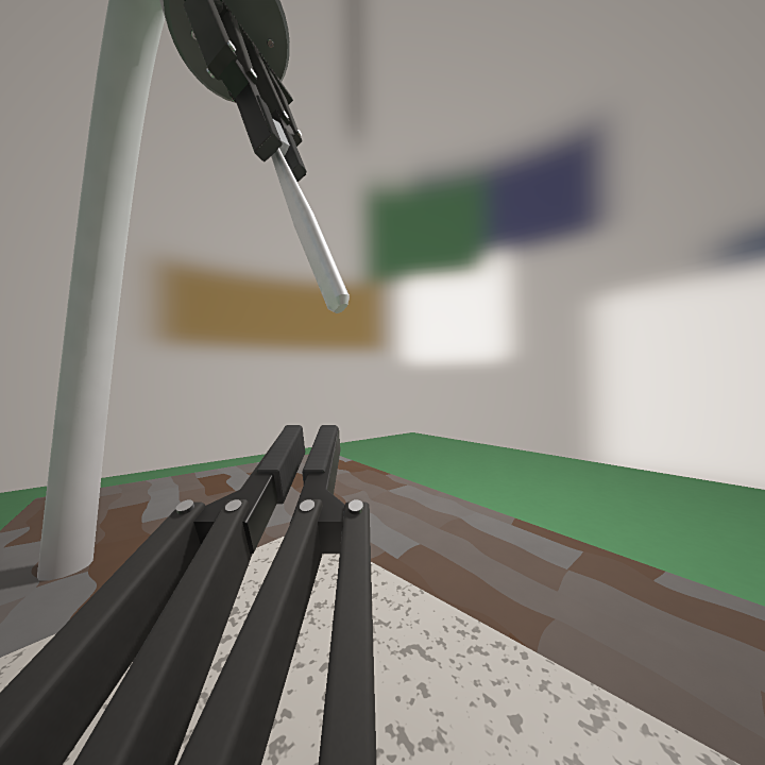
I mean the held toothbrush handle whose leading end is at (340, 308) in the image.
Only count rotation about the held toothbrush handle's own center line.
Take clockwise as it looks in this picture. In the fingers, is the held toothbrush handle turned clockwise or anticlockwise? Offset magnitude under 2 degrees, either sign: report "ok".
Anticlockwise

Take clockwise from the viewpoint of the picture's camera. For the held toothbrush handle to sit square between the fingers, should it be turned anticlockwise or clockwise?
Clockwise

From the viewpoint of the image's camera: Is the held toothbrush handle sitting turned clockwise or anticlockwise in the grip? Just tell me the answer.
Anticlockwise

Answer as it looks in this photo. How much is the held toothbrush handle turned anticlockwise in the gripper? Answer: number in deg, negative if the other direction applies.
19.2

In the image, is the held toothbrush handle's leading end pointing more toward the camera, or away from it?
Toward
